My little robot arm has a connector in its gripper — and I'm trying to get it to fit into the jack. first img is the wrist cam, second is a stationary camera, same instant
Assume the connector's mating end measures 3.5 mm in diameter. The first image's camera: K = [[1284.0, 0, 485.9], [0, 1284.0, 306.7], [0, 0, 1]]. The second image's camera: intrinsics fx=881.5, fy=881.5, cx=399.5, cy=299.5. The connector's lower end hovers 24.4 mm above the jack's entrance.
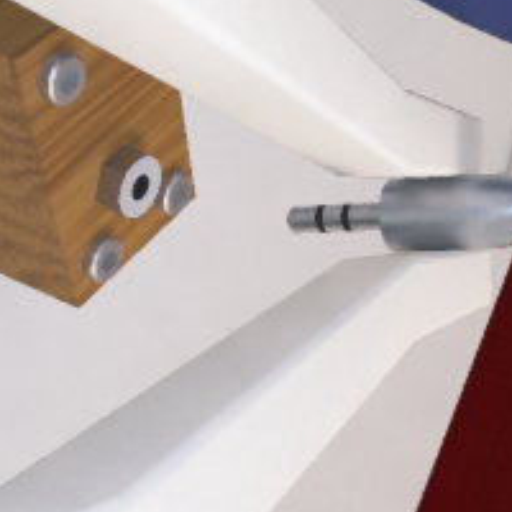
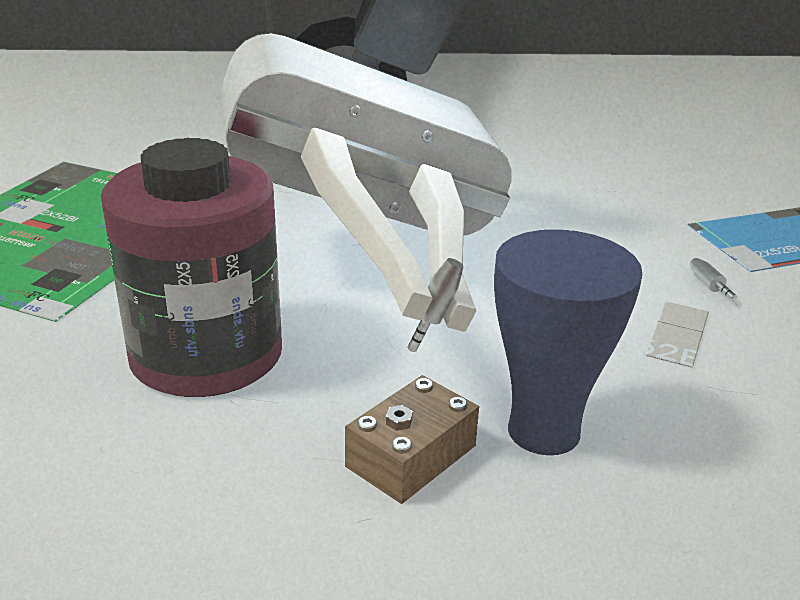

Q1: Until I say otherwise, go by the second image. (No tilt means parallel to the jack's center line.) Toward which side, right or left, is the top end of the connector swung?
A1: right

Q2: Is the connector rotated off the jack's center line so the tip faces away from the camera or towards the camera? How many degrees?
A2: towards, 4°

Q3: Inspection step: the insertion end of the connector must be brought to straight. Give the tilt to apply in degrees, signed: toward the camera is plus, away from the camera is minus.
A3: -4°

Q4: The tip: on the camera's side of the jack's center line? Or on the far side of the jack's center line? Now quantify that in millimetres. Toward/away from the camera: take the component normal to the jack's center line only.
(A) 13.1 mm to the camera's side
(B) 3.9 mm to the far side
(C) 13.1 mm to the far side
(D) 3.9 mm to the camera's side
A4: B

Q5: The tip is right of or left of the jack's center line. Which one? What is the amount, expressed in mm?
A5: right, 3.4 mm

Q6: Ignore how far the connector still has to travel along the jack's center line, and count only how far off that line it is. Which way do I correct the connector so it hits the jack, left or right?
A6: left

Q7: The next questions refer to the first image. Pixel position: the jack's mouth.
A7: [140, 187]

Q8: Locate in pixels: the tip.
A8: [291, 220]

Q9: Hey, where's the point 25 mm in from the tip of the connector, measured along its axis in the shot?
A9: [478, 211]

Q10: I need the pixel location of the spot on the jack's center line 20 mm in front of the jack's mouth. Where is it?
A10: [265, 238]

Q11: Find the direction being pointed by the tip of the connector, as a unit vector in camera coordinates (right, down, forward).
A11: [-0.95, 0.02, 0.32]

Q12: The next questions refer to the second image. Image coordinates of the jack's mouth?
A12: [399, 413]

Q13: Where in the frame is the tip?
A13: [411, 349]

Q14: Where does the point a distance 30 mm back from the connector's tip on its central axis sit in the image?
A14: [448, 276]

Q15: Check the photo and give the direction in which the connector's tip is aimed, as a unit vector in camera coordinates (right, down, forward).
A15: [-0.39, 0.81, 0.43]

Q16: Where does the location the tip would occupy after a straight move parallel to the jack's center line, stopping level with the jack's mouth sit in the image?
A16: [409, 406]

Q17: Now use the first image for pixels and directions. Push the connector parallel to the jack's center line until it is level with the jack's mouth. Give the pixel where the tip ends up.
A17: [135, 157]
